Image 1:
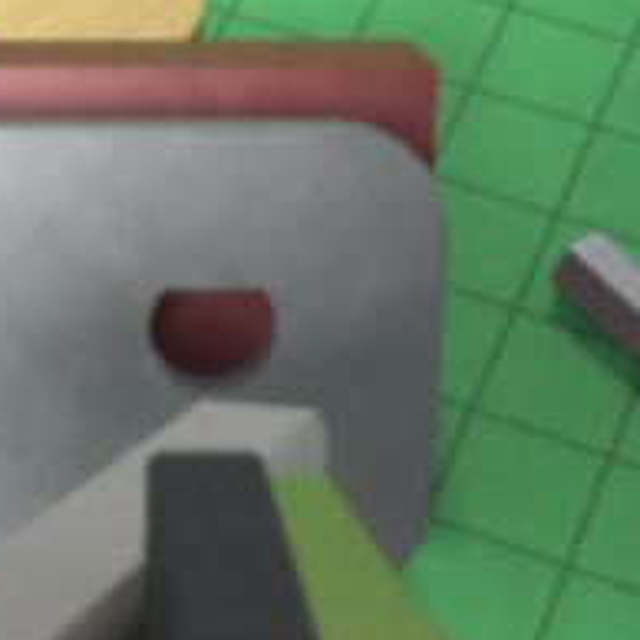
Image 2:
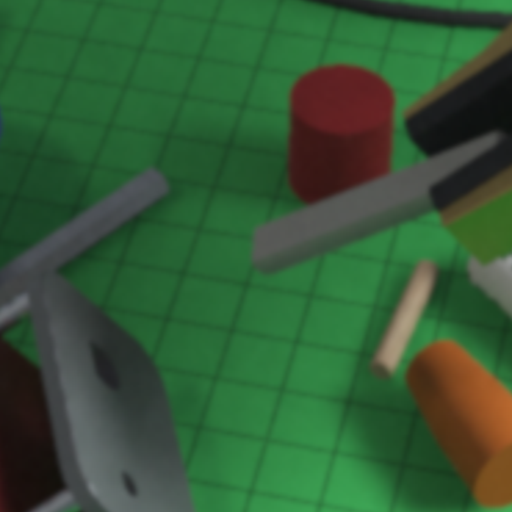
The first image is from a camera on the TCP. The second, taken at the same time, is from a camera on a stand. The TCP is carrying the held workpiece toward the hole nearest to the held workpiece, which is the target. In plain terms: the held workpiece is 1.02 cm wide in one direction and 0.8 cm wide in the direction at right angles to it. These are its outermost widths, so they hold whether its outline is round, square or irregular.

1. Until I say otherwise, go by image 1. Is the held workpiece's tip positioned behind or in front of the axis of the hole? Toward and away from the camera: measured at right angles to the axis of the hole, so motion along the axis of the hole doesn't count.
In front

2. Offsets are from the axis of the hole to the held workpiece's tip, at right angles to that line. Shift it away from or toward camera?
Away

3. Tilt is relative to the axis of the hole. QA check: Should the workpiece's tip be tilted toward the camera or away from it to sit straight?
The tip should be tilted 11° toward the camera.

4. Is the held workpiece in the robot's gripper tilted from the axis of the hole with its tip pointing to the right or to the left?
Right

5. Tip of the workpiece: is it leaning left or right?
Right.
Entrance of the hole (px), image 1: (212, 328)
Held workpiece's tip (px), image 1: (256, 445)
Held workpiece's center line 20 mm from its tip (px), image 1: (181, 508)
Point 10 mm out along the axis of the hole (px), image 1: (221, 358)
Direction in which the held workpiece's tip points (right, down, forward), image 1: [0.33, -0.22, 0.92]
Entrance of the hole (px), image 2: (102, 366)
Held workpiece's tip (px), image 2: (261, 251)
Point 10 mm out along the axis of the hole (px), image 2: (141, 341)
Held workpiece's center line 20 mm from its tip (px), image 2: (339, 221)
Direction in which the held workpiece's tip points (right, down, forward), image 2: [-0.78, 0.37, 0.50]
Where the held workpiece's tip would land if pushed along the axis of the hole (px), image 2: (95, 360)
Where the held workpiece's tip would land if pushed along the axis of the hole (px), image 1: (211, 299)
